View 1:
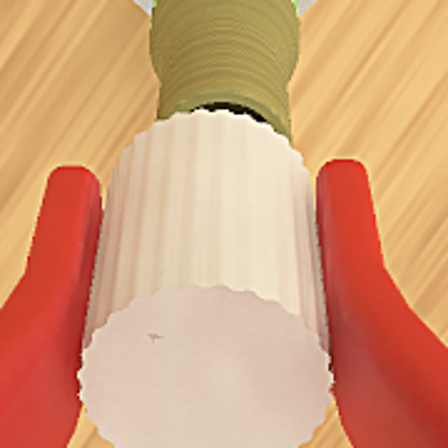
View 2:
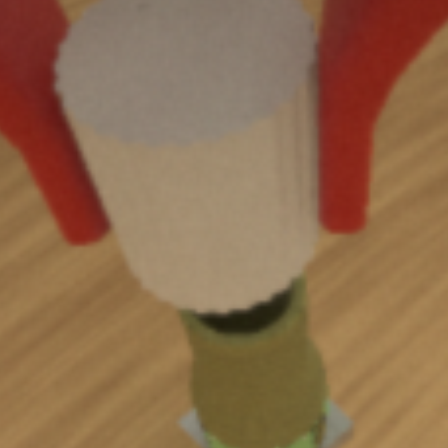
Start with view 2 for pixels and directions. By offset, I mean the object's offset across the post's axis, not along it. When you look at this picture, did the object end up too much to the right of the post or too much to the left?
left
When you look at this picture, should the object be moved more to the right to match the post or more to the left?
right
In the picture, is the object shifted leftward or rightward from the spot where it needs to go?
It's shifted leftward.
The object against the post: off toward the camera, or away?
away
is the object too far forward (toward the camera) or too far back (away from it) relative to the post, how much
too far back, 1.4 mm
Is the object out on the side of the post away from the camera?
Yes
